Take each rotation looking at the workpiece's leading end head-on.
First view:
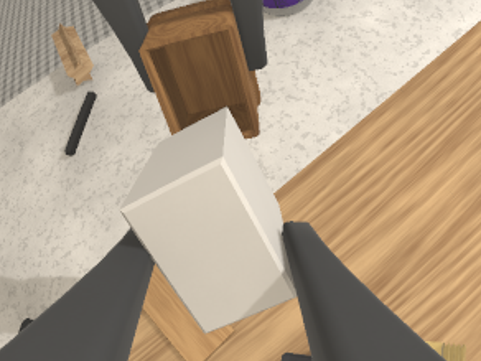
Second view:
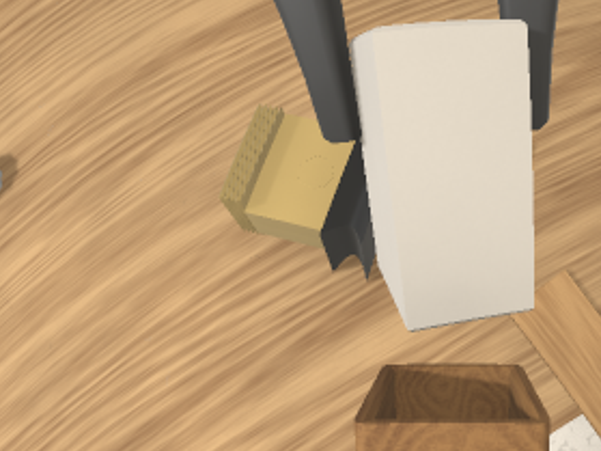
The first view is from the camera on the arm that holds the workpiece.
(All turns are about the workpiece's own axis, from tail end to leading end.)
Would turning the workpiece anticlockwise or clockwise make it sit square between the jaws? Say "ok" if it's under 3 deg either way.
anticlockwise
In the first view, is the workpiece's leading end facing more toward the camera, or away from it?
away
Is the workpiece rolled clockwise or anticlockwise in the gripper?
clockwise
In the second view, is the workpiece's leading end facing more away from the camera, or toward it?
away
